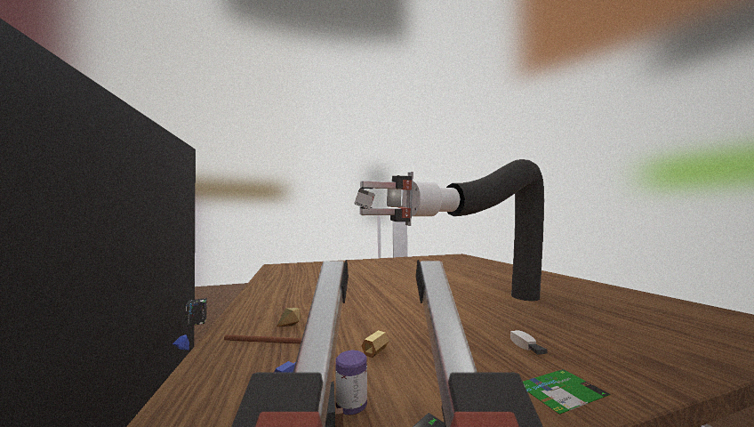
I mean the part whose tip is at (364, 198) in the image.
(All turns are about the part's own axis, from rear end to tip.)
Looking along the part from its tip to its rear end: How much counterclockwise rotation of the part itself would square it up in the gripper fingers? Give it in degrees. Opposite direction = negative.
18
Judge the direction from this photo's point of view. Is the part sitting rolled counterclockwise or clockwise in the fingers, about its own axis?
clockwise
